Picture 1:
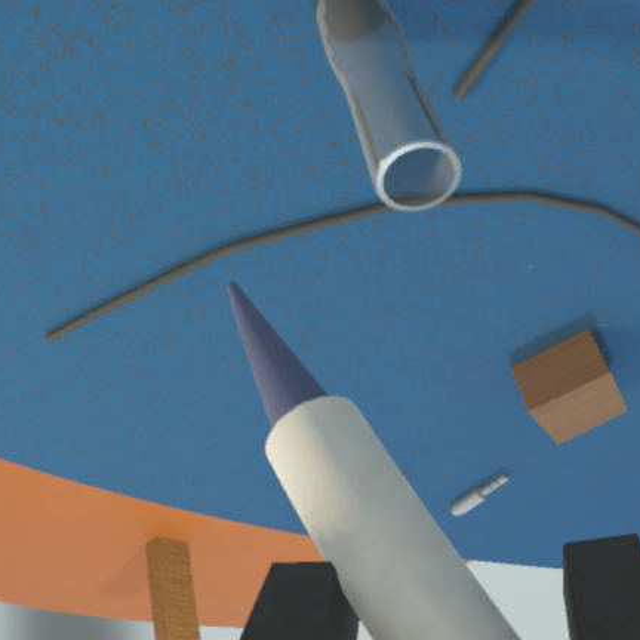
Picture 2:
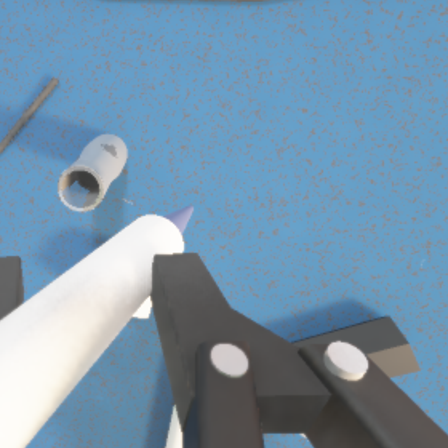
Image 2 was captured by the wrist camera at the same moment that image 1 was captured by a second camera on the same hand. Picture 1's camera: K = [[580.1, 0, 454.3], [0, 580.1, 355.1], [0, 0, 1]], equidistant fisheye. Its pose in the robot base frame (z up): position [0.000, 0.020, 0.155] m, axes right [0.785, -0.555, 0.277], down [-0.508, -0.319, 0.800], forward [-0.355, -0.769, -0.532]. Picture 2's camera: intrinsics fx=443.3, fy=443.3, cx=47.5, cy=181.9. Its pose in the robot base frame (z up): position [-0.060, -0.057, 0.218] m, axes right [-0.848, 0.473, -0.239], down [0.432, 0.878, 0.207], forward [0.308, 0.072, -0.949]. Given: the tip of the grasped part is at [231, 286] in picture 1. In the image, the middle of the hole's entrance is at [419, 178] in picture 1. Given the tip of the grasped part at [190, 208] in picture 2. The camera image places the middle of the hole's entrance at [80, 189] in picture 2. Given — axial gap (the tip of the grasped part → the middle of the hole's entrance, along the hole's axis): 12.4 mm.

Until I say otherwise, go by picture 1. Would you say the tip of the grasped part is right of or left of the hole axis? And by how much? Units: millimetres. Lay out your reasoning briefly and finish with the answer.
Leading end at [231, 286], hole at [419, 178]
Gap along the axis ≈ 12.4 mm
Pushed straight in, it lands at [230, 233]
Its miss has a component of 198.3 px left
Scale that way ≈ 5.95 px/mm
Offset = 198.3 / 5.95 = 33.3 mm
So: left, 33.3 mm
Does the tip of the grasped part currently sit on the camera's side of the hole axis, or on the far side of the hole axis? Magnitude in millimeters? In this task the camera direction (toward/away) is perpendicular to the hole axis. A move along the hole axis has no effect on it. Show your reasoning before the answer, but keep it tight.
Picture 1: leading end at [231, 286], hole at [419, 178]
Picture 2: leading end at [190, 208], hole at [80, 189]
Let g be the gap along the axis, d the offset away from picture 1's camera, and s the offset to the right in picture 1
s ≈ -33.4 mm
In picture 1 it looks 3.8 mm out along the axis: 0.65 g + 0.74 d + 0.2 s = 3.8
In picture 2 it looks -14.5 mm out along the axis: 0.28 g - 0.84 d + 0.46 s = -14.5
Solving: g = 12.5 mm, d = 3.2 mm
So: far side, 3.2 mm
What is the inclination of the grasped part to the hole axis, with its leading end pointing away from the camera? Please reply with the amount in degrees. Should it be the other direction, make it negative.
+3
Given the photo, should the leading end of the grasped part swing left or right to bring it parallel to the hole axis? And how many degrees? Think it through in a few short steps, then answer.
Leading end at [231, 286]
50 mm back along its center line: [392, 561]
If it were straight, that would be at [270, 615]
The difference has a component of 135.0 px right
At about 8.86 px/mm, that's 135.0 / 8.86 = 15.2 mm
Its back end leans asin(15.2 / 50) = 18° that way, so its leading end points left
So: right, 18°
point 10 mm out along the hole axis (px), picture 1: [434, 216]
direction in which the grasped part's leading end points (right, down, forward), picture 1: [-0.56, -0.66, 0.50]
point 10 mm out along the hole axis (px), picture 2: [74, 196]
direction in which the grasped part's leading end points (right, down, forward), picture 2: [0.53, -0.20, 0.83]
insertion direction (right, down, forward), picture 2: [0.24, -0.21, 0.95]
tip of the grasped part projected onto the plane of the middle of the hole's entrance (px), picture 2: [187, 197]
